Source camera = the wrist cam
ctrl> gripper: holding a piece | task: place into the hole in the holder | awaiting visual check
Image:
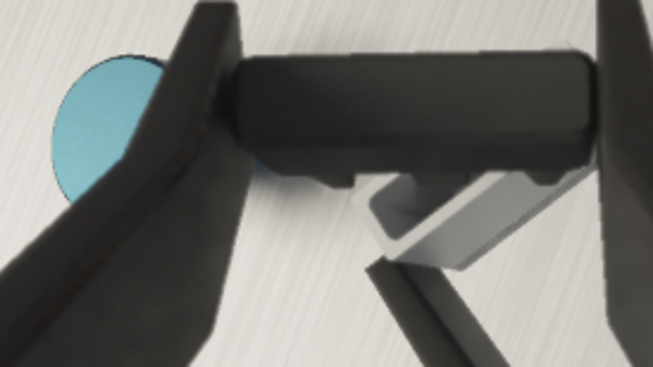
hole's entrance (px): [476, 148]
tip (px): [444, 163]
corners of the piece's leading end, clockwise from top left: [330, 140], [558, 136], [559, 185], [329, 189]
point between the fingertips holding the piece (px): [421, 84]
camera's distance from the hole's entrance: 22.9 cm
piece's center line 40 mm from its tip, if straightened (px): [329, 120]
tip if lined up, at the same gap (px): [446, 135]
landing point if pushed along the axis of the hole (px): [474, 174]
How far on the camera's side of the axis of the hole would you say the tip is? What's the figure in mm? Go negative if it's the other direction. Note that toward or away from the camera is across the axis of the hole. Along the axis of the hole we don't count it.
1.1
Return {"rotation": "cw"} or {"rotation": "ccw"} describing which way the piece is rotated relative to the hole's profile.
{"rotation": "cw"}
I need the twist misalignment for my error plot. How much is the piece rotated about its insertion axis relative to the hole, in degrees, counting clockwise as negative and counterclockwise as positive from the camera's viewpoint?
-34°
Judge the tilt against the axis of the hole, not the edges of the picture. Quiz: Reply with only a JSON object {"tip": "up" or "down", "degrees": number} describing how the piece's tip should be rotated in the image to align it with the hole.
{"tip": "up", "degrees": 6}
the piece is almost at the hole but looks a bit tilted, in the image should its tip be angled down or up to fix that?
its tip should be angled up.
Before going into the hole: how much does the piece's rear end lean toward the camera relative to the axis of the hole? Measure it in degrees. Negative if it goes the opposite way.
12
